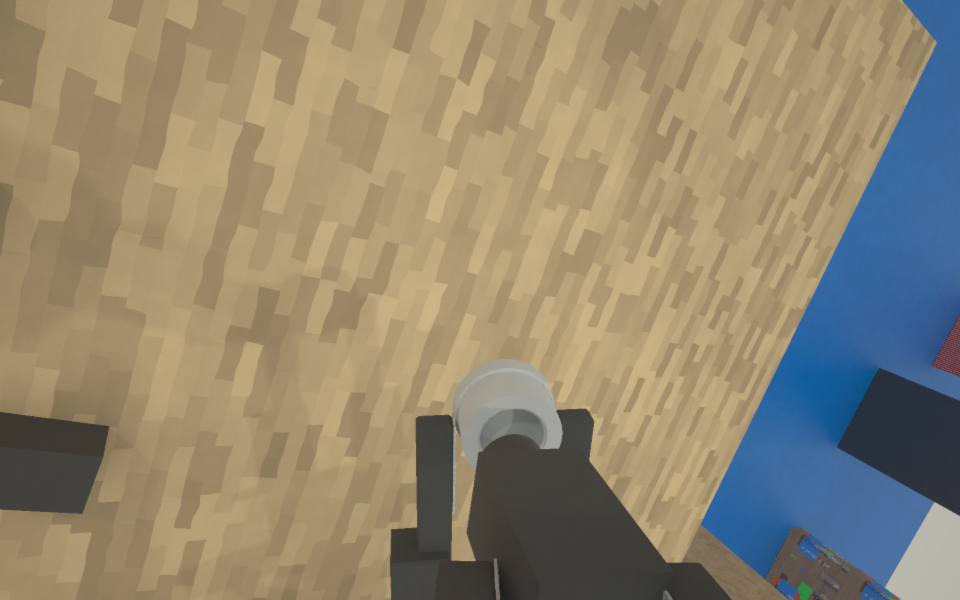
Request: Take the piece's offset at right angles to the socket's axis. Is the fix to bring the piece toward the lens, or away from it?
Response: Away from the lens, 1.1 mm.
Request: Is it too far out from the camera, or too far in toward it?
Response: Too far in toward the camera, 1.1 mm.
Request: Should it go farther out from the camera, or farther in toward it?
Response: Farther out from the camera, 1.1 mm.
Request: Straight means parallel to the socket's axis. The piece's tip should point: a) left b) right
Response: b
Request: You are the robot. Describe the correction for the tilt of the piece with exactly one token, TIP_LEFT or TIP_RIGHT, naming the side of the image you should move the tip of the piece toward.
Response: TIP_RIGHT
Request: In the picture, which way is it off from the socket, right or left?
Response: left
